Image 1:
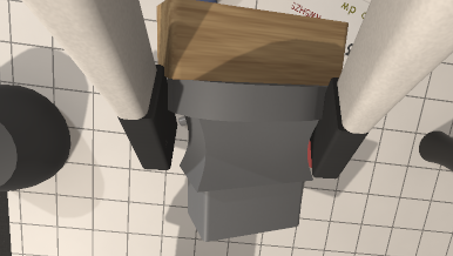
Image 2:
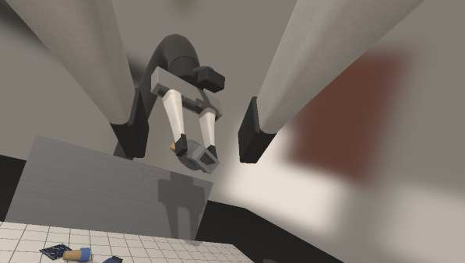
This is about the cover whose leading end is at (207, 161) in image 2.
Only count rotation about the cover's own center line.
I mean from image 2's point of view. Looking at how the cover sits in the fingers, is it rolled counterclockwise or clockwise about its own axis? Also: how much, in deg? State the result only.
Clockwise, 22°
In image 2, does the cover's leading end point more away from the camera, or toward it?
Toward
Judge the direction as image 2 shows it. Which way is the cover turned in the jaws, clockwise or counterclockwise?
Clockwise
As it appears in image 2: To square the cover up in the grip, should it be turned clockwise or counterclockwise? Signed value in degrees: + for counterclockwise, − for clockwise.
+22
